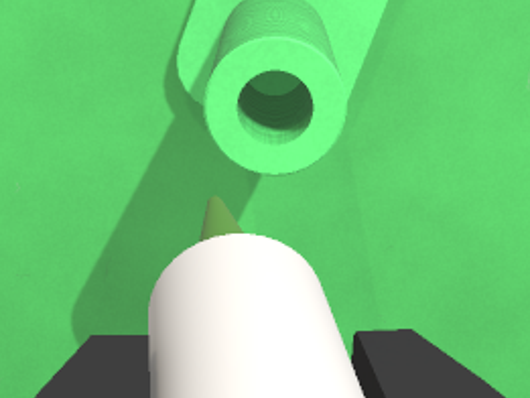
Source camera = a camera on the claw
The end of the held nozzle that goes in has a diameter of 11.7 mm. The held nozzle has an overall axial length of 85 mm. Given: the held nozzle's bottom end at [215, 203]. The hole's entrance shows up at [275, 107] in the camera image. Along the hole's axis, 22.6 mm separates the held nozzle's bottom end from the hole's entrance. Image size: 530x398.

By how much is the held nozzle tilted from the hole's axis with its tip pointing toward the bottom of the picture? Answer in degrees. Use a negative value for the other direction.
-1

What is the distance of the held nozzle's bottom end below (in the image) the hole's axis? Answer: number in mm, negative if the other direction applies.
9.5
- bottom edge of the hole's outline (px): [274, 144]
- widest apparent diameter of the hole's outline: 77 px
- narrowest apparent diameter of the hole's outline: 74 px
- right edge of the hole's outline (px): [313, 108]
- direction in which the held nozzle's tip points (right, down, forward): [0.00, -0.18, 0.98]
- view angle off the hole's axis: 13°
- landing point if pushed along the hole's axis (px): [222, 161]
